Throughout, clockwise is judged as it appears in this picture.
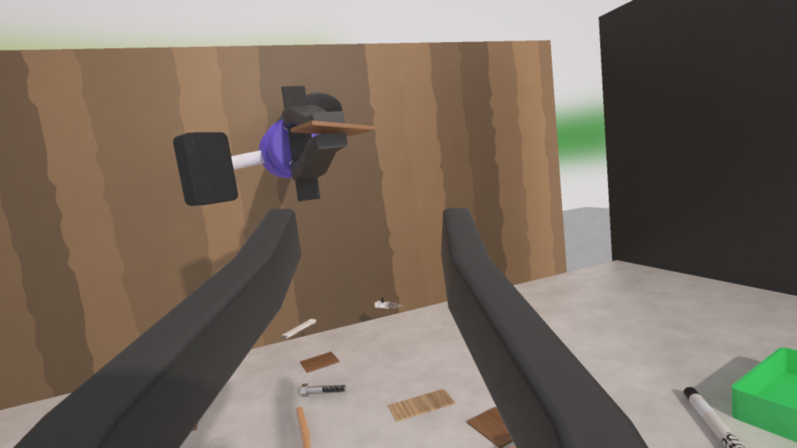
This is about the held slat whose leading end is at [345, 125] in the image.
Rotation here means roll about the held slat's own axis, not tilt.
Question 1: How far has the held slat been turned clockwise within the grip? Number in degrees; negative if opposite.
7
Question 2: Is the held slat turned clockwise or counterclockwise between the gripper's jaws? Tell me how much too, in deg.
clockwise, 7°
